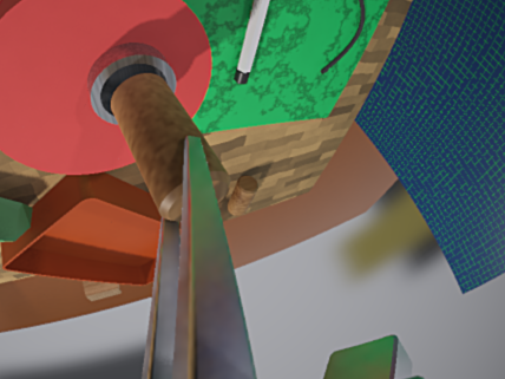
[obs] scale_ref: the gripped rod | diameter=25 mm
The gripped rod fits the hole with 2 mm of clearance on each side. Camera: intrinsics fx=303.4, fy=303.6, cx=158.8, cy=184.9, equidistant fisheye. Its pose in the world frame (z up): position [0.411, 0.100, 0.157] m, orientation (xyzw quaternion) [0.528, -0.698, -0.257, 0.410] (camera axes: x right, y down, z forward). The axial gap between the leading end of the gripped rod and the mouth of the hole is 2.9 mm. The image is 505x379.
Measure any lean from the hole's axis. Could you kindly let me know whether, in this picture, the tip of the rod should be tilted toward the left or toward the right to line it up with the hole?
The tip should be tilted toward the right.
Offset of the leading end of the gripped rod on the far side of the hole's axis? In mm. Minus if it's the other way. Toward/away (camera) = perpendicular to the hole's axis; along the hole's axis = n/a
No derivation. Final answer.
0
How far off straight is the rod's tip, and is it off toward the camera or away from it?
2°, toward the camera
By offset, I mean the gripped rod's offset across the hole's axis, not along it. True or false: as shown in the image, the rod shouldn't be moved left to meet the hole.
False
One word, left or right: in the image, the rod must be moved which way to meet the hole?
left
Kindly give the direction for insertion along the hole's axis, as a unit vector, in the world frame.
[0.00, 0.00, -1.00]
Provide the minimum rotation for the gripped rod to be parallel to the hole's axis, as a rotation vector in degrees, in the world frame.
[-5, 1, 0]
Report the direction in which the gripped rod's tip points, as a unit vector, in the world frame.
[0.02, 0.09, -1.00]
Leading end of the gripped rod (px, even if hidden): (138, 95)
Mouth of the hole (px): (134, 92)
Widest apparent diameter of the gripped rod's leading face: 51 px
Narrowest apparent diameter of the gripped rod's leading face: 36 px
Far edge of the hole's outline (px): (144, 115)
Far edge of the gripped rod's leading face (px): (145, 111)
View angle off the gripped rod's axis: 43 deg
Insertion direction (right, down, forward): [-0.30, -0.79, 0.53]
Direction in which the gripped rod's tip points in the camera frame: [-0.38, -0.77, 0.50]
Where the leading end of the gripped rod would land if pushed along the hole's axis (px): (136, 91)
